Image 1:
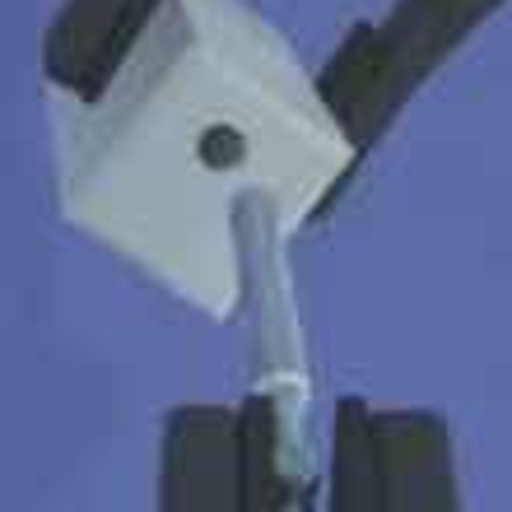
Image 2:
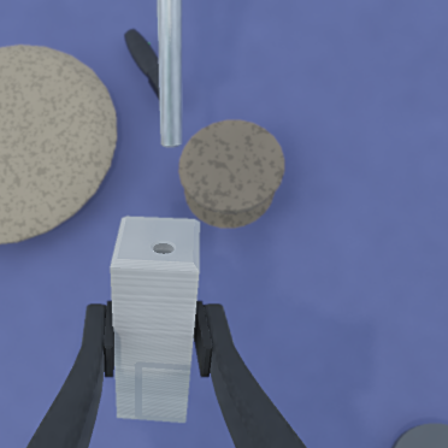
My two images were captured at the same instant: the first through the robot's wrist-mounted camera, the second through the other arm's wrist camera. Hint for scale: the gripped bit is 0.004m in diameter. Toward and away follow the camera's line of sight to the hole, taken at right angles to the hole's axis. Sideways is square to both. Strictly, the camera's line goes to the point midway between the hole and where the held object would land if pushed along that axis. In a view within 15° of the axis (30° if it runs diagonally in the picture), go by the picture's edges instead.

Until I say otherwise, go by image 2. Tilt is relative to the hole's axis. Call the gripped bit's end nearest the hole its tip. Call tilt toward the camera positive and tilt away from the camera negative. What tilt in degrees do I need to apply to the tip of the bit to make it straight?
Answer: -10°
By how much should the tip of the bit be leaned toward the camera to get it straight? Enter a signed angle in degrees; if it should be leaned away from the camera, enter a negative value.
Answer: -10°
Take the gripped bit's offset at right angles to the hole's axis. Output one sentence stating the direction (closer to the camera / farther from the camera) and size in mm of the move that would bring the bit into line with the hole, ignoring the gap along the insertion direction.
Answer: Move it 1.3 mm farther from the camera.
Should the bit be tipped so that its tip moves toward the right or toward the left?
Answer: Its tip should move toward the left.
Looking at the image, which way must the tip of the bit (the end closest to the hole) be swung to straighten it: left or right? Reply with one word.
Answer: left
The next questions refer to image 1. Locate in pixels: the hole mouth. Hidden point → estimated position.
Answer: (221, 148)
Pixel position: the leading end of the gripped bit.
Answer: (252, 206)
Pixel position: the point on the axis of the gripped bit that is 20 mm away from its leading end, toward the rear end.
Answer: (272, 337)
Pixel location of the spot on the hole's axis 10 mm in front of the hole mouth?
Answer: (234, 181)
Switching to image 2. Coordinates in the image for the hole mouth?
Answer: (163, 246)
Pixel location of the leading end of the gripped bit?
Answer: (171, 145)
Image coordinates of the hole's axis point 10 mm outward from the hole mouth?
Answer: (164, 203)
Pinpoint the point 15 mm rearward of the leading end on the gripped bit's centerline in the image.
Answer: (170, 50)
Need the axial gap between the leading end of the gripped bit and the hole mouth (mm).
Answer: 22.0
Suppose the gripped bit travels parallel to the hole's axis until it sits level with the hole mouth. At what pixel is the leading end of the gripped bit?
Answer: (167, 250)
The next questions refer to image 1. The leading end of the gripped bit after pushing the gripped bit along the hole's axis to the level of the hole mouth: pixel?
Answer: (221, 131)
